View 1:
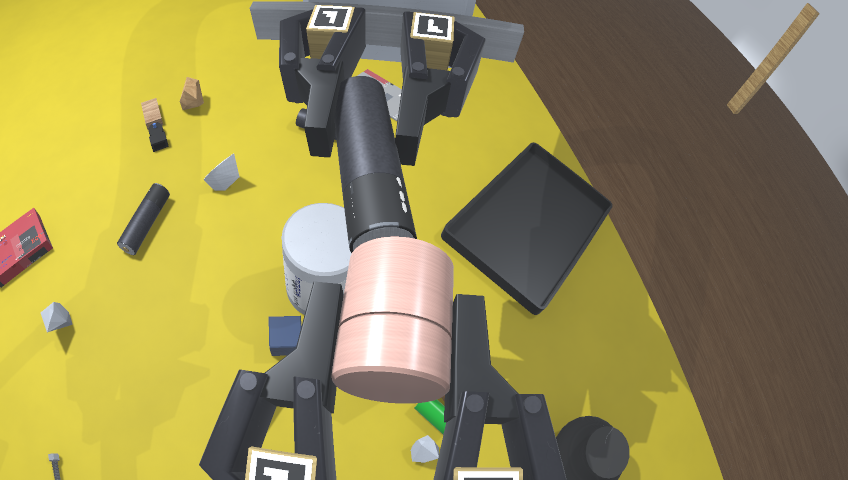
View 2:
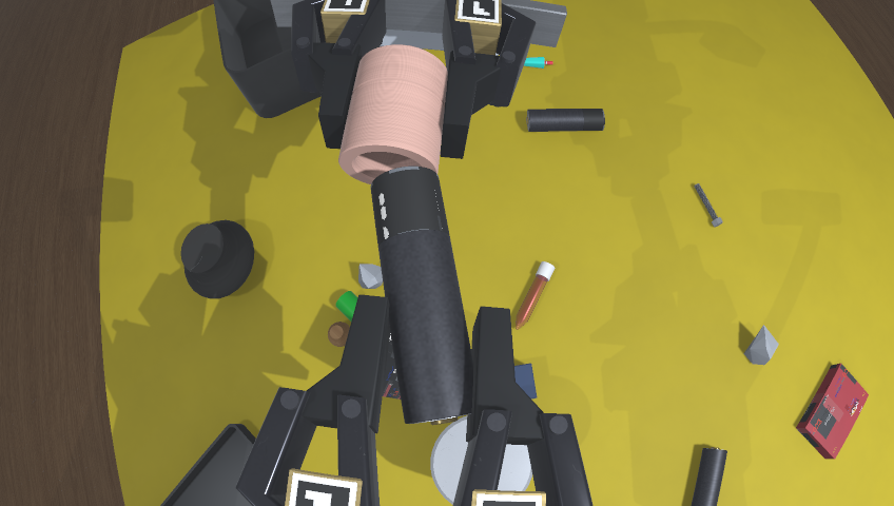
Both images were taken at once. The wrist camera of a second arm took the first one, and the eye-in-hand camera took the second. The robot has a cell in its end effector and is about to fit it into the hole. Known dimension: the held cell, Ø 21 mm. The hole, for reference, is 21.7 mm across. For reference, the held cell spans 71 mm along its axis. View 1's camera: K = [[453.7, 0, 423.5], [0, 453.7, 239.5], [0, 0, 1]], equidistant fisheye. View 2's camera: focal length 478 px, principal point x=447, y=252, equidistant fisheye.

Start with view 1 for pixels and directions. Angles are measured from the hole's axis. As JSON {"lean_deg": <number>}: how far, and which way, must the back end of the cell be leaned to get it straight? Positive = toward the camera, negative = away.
{"lean_deg": -3}
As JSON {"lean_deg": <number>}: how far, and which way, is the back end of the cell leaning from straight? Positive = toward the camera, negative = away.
{"lean_deg": 3}
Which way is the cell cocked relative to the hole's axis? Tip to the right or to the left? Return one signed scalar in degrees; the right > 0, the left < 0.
15
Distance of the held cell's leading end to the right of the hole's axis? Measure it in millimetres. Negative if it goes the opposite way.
-6.2
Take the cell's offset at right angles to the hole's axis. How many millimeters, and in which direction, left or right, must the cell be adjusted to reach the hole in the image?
6.2 mm, right
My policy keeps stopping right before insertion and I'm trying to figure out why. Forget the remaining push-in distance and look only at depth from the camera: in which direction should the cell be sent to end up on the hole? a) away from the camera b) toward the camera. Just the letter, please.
a
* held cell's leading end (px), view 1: x=383, y=245
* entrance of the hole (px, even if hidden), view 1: x=401, y=266
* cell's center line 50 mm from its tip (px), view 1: x=364, y=130
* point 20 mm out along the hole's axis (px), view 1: x=406, y=214
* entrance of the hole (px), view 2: x=387, y=168
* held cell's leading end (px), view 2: x=404, y=182
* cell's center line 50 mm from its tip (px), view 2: x=431, y=346
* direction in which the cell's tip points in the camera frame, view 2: [-0.17, -0.93, 0.31]
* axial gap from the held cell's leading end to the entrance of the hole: 5.3 mm
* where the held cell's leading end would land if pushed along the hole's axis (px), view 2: x=406, y=167
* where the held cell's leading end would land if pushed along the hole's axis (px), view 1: x=381, y=259
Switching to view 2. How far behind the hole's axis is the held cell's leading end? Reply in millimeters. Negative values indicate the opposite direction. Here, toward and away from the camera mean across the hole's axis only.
-3.2
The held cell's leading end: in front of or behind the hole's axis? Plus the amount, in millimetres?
in front, 3.2 mm
